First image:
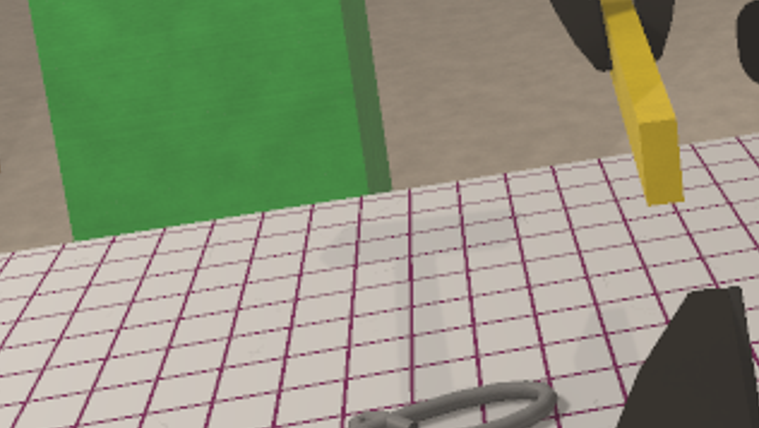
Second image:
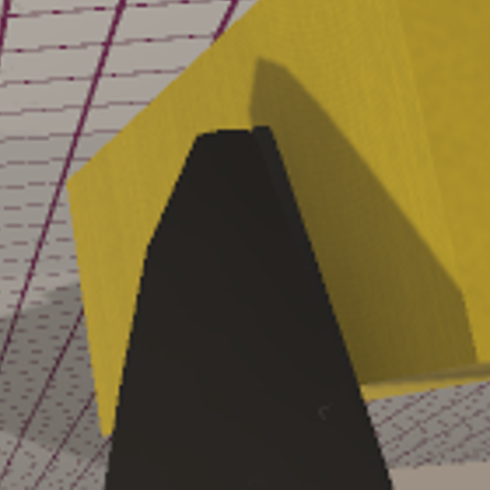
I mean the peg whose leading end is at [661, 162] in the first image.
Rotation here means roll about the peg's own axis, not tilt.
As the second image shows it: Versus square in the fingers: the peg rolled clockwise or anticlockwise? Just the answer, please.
Anticlockwise
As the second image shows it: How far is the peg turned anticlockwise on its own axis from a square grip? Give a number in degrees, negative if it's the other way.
4
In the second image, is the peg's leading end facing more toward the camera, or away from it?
Away
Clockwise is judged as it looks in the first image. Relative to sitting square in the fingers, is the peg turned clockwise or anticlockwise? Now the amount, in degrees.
4° clockwise
